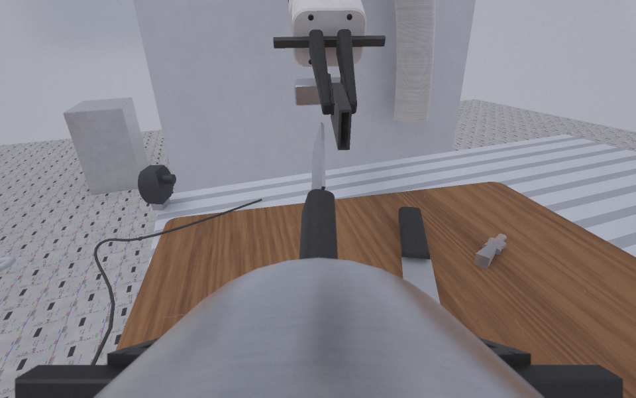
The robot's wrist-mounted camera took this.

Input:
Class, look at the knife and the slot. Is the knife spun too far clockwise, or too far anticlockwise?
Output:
clockwise
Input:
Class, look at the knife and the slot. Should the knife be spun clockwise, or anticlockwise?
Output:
anticlockwise
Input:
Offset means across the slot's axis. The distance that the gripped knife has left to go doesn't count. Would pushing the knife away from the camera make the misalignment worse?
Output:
No
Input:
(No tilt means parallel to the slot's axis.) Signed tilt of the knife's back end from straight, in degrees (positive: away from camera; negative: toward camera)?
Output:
+4°
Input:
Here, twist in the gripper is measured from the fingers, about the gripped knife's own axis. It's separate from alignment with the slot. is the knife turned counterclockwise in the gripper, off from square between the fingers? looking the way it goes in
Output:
no
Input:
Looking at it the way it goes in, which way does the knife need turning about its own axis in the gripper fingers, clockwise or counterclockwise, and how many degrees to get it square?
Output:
15° counterclockwise
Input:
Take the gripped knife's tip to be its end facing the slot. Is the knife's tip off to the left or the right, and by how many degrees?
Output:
The right, 5°
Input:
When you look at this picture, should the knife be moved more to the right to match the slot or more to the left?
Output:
right
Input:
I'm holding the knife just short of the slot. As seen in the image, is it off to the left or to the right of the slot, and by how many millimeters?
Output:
To the left, 18 mm
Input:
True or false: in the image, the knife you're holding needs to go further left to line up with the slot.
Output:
False
